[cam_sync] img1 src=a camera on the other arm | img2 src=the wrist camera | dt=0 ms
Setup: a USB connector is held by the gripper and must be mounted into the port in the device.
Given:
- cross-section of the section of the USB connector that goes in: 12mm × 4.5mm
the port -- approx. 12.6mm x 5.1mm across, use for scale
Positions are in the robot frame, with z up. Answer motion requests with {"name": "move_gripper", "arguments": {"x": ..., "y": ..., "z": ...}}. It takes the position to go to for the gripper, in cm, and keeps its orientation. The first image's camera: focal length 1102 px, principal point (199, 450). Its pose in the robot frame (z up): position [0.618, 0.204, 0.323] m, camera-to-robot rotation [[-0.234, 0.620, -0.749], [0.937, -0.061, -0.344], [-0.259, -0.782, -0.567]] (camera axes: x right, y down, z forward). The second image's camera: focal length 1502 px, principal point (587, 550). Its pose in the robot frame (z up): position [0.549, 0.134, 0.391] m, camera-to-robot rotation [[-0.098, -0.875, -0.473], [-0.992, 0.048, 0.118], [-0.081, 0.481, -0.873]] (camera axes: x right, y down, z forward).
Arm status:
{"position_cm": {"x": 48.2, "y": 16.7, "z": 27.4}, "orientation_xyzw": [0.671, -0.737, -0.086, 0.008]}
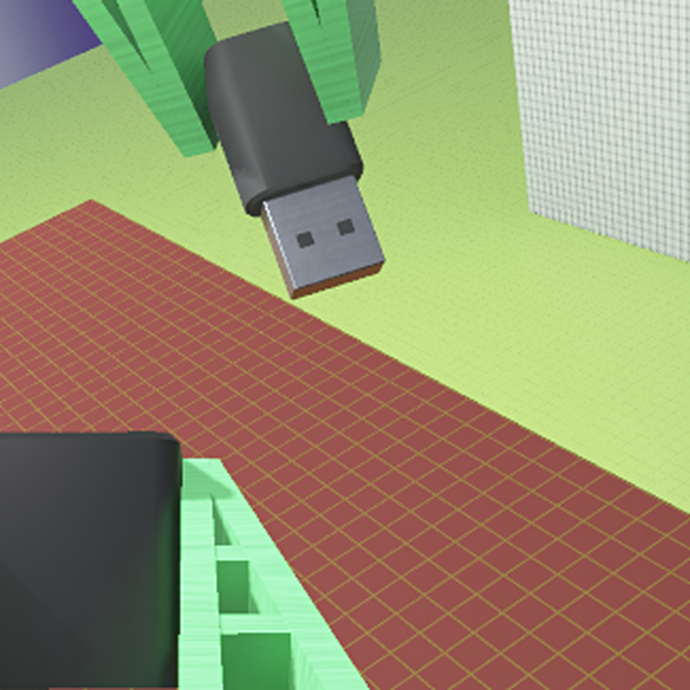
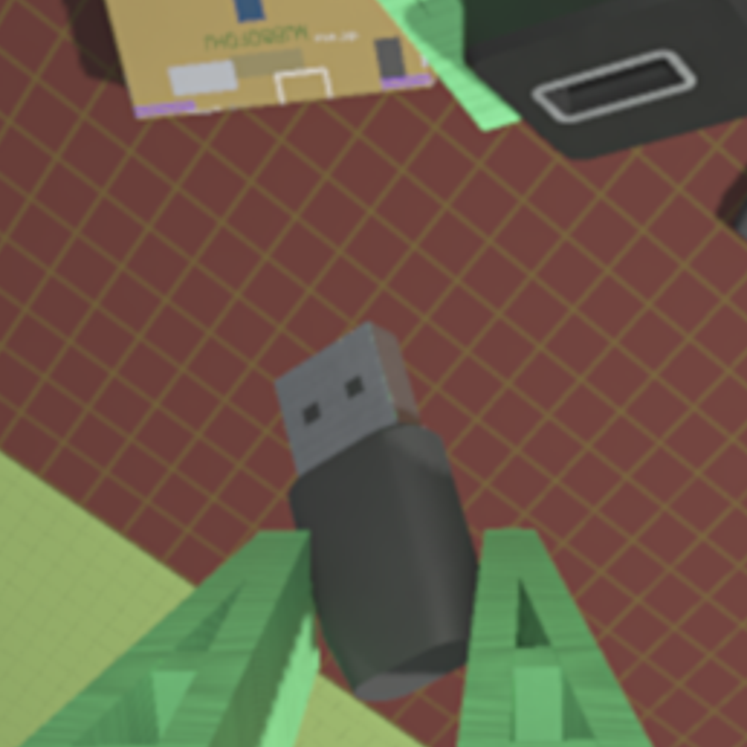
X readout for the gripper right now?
48.2 cm
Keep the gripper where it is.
{"name": "move_gripper", "arguments": {"x": 48.2, "y": 16.7, "z": 27.4}}
